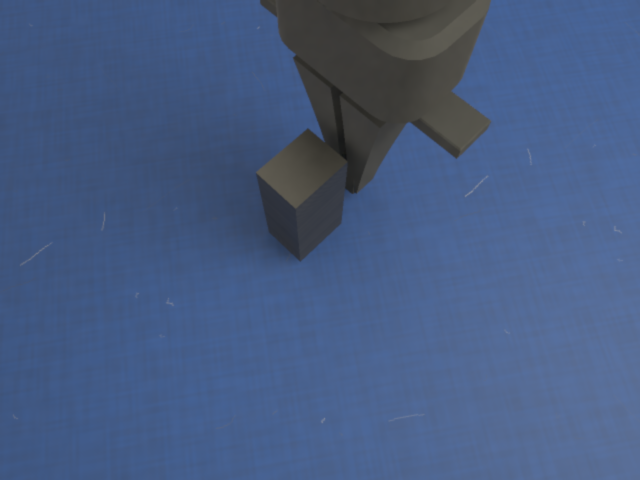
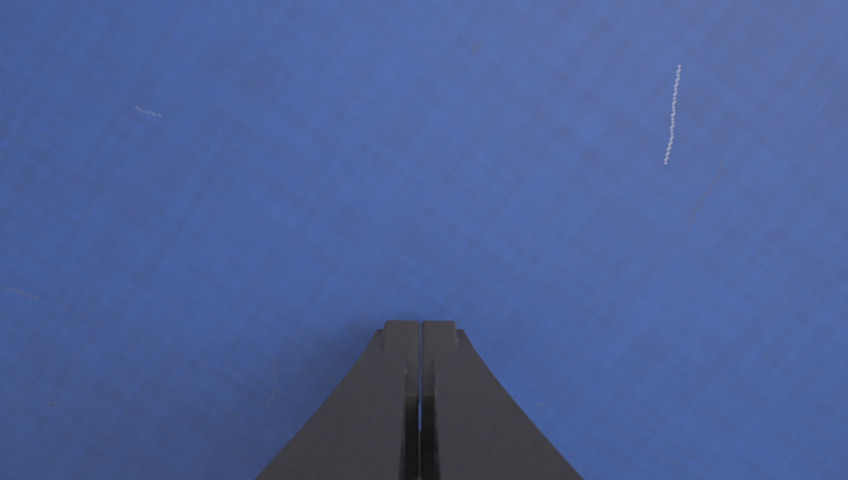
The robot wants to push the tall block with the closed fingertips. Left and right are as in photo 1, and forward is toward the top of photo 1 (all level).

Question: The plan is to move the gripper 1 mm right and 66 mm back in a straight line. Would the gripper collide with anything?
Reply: Yes.
